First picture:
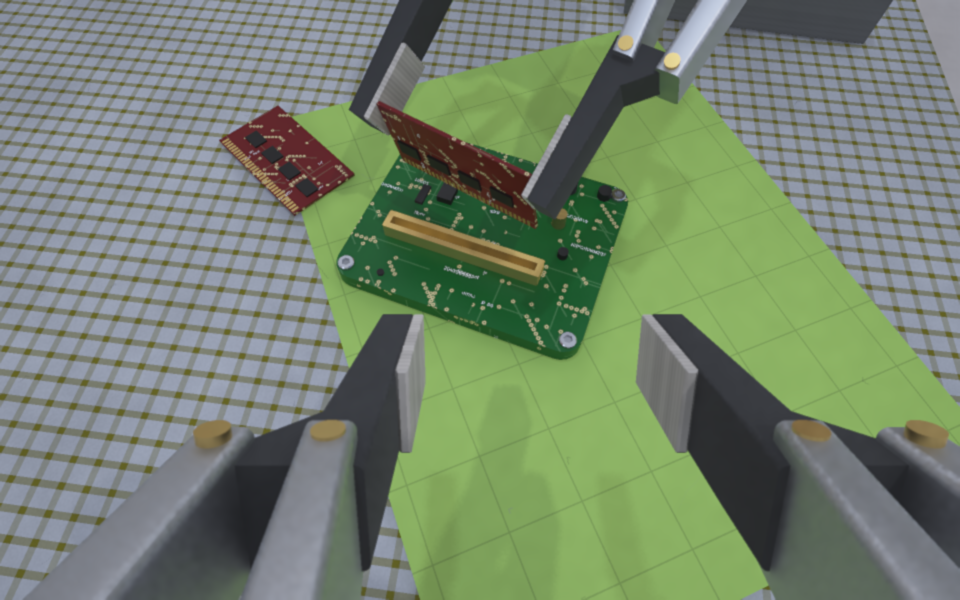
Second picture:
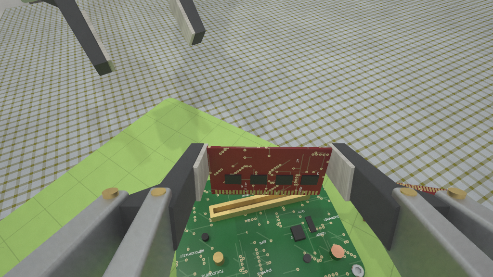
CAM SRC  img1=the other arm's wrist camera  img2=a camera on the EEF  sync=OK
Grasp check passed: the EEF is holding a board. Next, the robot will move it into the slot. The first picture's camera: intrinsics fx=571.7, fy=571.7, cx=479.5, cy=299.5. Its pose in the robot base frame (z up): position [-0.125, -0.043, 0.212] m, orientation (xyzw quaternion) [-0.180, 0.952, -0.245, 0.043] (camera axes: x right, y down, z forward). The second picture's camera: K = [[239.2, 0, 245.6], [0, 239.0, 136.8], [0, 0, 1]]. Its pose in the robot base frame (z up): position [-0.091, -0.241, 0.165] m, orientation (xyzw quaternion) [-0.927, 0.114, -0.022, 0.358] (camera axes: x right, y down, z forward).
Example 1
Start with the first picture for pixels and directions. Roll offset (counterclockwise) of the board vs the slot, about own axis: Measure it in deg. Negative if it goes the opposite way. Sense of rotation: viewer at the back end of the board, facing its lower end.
-13
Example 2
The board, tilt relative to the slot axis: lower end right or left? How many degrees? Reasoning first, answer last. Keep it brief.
Lower end at [467, 192]
30 mm back along its center line: [452, 145]
If it were straight, that would be at [466, 135]
The difference has a component of 14.1 px left
At about 2.94 px/mm, that's 14.1 / 2.94 = 4.8 mm
Its back end leans asin(4.8 / 30) = 9° that way, so its lower end points right
Final answer: 9 degrees right
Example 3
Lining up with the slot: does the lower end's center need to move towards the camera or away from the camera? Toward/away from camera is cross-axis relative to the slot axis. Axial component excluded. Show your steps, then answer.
The first picture: lower end at [467, 192], slot at [462, 242]
The second picture: lower end at [265, 193], slot at [260, 200]
Let g be the gap along the axis, d the offset away from the first picture's camera, and s the offset to the right in the first picture
s ≈ 2.7 mm
In the first picture it looks 19.3 mm out along the axis: 0.57 g + 0.82 d - 0.01 s = 19.3
In the second picture it looks 3.5 mm out along the axis: 0.46 g - 0.69 d - 0.56 s = 3.5
Solving: g = 22.6 mm, d = 7.8 mm
Final answer: towards
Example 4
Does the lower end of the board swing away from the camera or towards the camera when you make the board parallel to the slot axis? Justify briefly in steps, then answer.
Lower end at [467, 192]
30 mm back along its center line: [452, 145]
If it were straight, that would be at [466, 135]
The difference has a component of 8.6 px towards the camera
At about 2.18 px/mm, that's 8.6 / 2.18 = 3.9 mm
Its back end leans asin(3.9 / 30) = 7° that way, so its lower end points away from the camera
Final answer: towards
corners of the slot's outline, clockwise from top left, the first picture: [393, 215], [537, 263], [534, 270], [389, 222]
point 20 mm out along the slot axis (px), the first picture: [461, 213]
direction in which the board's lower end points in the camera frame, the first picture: [0.15, 0.35, 0.92]
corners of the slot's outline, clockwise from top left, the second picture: [212, 208], [304, 187], [306, 191], [213, 213]
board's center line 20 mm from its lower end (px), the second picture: [267, 169]
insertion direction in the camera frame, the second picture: [0.04, 0.67, 0.74]
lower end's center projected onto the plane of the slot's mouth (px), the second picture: [264, 210]
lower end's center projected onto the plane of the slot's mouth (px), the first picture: [468, 227]
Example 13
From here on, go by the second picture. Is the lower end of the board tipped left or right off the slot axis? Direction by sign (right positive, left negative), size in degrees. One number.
-2
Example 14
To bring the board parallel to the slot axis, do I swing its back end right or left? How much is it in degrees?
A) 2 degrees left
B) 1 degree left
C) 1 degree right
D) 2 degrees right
A
